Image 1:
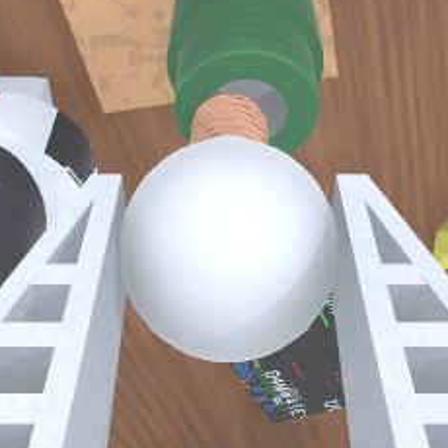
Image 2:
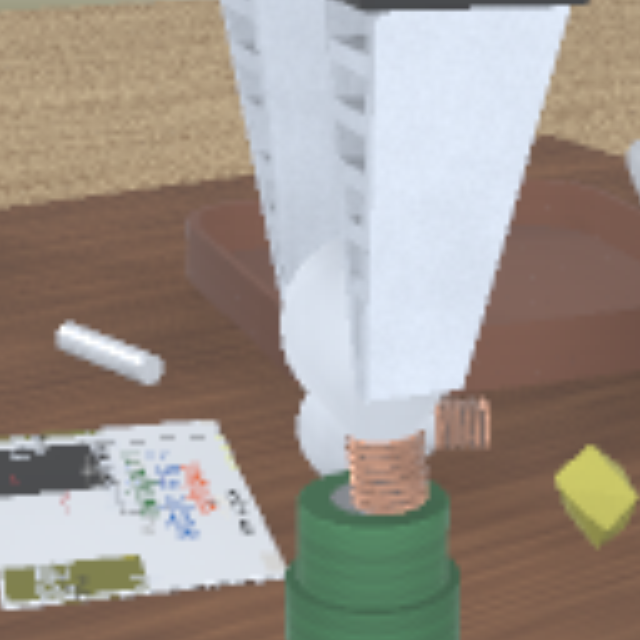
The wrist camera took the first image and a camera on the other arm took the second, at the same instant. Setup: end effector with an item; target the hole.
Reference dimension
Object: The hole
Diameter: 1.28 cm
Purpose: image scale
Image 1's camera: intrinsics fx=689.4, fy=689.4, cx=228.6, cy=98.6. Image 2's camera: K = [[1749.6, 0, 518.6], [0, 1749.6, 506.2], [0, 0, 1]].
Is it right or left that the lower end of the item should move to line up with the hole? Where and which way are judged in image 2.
Left
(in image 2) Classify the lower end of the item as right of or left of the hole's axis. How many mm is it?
2.6 mm right
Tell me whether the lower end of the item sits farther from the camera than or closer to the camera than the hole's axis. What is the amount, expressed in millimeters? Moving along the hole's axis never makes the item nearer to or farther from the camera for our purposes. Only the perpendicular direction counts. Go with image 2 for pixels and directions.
1.9 mm closer
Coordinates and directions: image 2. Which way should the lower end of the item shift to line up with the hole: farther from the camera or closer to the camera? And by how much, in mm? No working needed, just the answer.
1.9 mm farther
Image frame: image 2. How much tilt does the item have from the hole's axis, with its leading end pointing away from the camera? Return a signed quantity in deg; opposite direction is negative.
2.1
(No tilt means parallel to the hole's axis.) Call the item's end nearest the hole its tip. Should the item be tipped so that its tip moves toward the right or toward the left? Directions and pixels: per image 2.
Its tip should move toward the left.
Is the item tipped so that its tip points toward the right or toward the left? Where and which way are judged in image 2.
Its tip points toward the right.
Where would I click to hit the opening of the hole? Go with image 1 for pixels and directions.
(246, 112)
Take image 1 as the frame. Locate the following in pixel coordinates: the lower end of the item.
(229, 124)
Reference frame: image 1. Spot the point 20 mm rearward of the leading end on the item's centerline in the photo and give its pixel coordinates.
(229, 206)
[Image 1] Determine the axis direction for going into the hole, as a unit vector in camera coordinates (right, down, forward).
[0.00, -0.60, 0.80]
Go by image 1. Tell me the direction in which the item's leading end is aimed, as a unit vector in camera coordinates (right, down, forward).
[0.00, -0.52, 0.86]
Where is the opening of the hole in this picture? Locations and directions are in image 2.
(373, 497)
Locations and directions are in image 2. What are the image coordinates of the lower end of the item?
(390, 498)
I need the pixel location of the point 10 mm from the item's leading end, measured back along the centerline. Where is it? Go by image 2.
(385, 437)
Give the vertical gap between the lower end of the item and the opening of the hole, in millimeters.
0.7
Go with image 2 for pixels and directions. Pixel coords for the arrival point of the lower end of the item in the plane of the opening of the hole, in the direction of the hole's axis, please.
(390, 502)
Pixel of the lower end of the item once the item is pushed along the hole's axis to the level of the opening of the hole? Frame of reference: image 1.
(229, 121)
